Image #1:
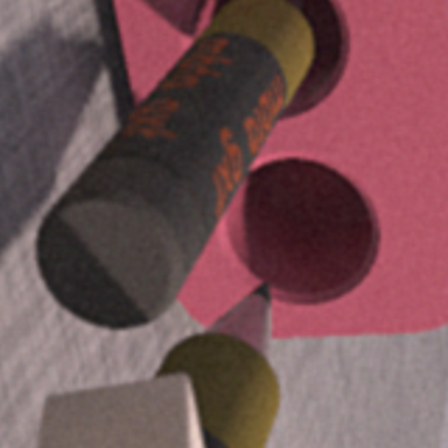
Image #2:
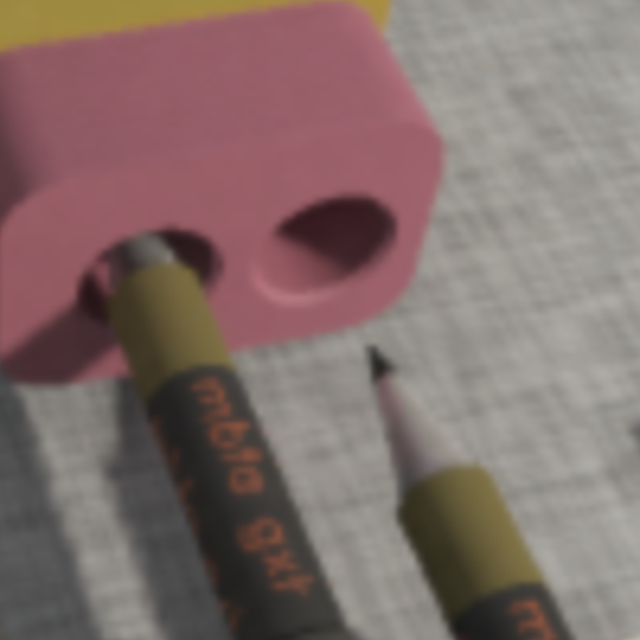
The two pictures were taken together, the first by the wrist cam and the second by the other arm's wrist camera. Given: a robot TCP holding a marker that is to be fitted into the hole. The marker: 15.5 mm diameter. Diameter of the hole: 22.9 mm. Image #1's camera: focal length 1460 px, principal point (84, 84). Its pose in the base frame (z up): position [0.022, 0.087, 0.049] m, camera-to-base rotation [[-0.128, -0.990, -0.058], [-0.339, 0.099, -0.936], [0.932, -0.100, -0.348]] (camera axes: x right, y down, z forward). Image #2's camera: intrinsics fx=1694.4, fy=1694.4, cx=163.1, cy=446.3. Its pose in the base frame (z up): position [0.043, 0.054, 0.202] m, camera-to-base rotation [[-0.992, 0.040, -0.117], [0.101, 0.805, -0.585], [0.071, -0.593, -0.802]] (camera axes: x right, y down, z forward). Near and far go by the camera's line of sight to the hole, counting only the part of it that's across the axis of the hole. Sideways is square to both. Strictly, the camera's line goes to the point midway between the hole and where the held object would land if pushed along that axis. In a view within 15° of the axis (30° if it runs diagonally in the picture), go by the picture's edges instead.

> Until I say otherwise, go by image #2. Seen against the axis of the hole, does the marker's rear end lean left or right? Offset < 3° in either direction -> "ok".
ok
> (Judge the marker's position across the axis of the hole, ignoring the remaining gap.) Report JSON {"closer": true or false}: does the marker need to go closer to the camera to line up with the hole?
{"closer": true}
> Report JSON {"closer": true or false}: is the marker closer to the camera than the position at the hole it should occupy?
{"closer": false}
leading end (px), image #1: (265, 287)
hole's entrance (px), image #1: (296, 230)
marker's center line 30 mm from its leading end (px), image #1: (217, 390)
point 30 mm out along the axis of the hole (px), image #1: (258, 316)
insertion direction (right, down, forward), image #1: [0.31, -0.30, 0.90]
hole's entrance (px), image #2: (325, 251)
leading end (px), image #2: (370, 347)
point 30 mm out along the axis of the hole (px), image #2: (393, 390)
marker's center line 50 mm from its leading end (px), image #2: (499, 610)
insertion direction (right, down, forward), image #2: [-0.30, -0.78, 0.55]
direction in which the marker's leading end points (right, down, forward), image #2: [-0.30, -0.78, 0.55]
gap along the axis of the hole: 20 mm
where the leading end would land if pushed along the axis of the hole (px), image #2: (324, 255)
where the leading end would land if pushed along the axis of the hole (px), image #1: (290, 230)
